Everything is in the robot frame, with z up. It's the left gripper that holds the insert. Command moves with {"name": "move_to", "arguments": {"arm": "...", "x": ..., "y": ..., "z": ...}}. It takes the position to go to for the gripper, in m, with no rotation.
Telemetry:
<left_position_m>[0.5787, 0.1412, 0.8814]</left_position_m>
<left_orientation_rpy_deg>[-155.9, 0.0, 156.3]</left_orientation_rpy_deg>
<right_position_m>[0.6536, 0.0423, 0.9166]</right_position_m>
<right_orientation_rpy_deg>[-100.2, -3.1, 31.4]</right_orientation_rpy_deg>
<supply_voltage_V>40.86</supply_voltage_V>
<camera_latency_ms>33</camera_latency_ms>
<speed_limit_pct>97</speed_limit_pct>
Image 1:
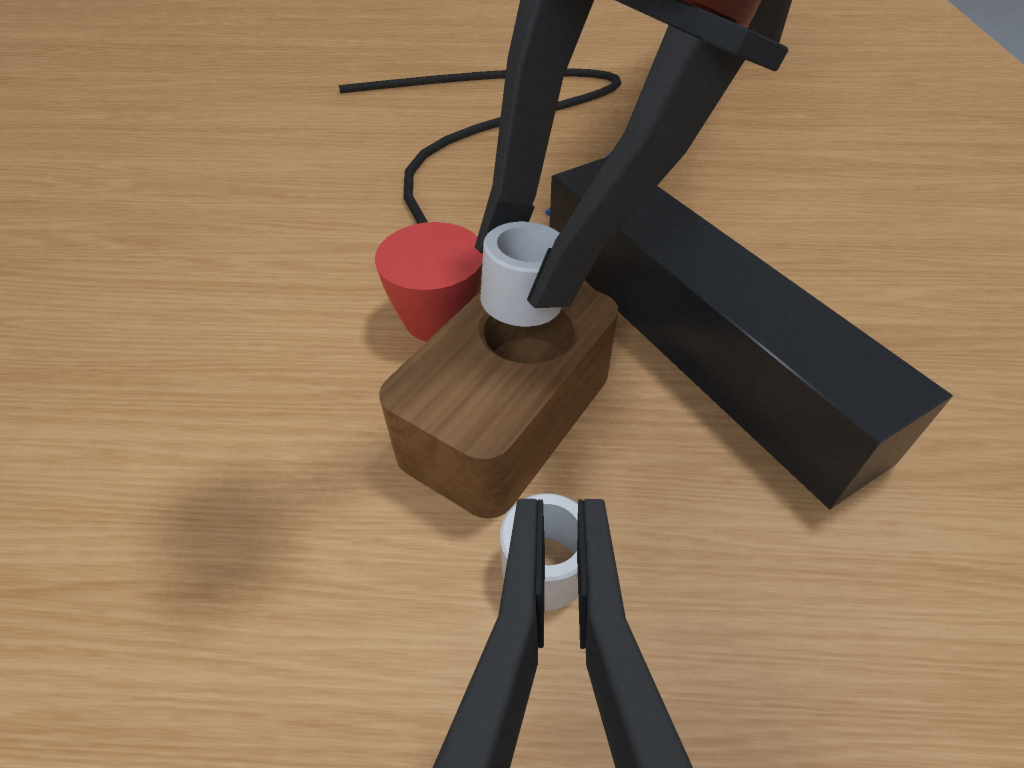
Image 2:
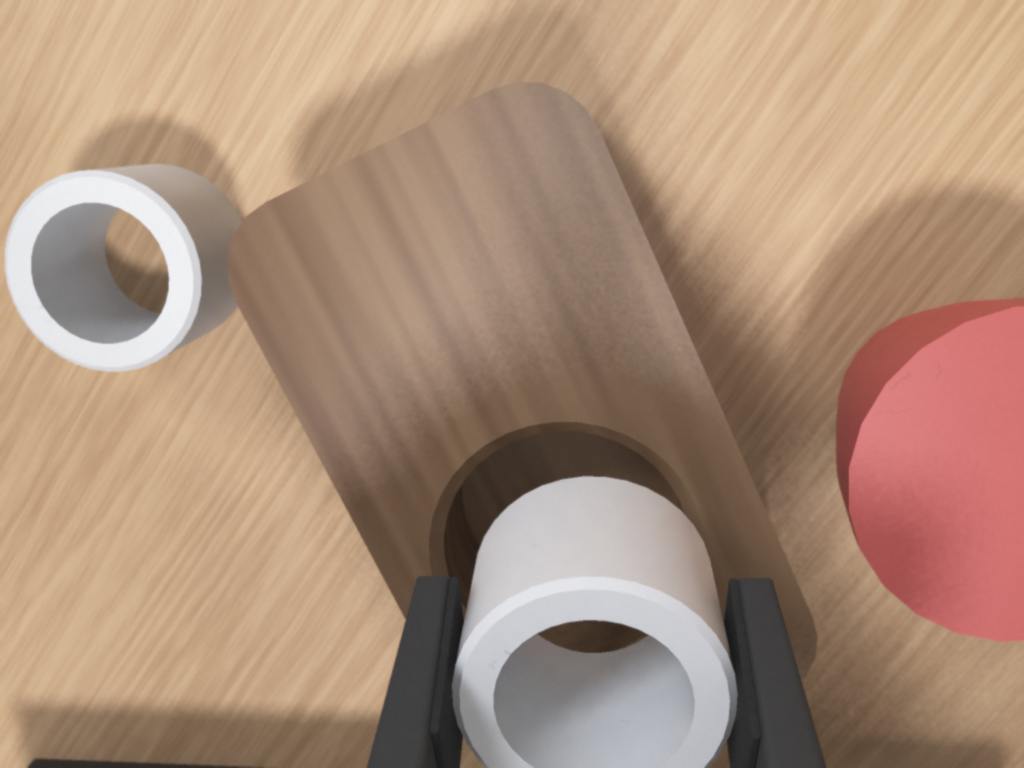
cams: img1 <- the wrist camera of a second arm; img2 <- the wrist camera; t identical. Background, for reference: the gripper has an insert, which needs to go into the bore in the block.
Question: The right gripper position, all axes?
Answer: [0.6536, 0.0423, 0.9166]
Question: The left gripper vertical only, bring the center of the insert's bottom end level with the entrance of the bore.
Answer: {"name": "move_to", "arguments": {"arm": "left", "x": 0.5787, "y": 0.1412, "z": 0.8692}}
